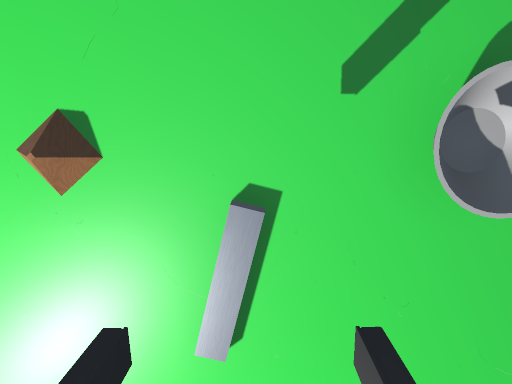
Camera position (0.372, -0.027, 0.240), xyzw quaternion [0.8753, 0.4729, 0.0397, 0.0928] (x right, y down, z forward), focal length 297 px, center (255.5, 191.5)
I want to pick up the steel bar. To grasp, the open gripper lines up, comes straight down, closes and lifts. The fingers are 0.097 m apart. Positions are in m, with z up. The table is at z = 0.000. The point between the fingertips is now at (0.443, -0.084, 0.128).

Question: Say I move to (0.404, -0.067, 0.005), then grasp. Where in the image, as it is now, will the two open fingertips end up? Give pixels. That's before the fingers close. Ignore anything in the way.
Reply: (183, 193) and (302, 191)

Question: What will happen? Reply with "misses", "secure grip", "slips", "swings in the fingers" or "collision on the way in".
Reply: slips

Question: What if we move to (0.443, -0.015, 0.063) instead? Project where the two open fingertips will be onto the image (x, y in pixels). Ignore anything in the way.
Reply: (262, 219) and (421, 217)

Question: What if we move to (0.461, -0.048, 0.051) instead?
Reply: (236, 261) and (379, 259)

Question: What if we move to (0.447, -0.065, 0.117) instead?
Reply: (178, 316) and (388, 315)

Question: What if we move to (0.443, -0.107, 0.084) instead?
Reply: (131, 311) and (296, 310)

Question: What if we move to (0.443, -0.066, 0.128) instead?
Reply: (162, 326) and (391, 325)

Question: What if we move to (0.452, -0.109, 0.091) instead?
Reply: (133, 332) and (303, 331)

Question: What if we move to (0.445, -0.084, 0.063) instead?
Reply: (175, 277) and (324, 276)

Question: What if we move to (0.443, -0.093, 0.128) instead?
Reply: (114, 354) and (335, 354)
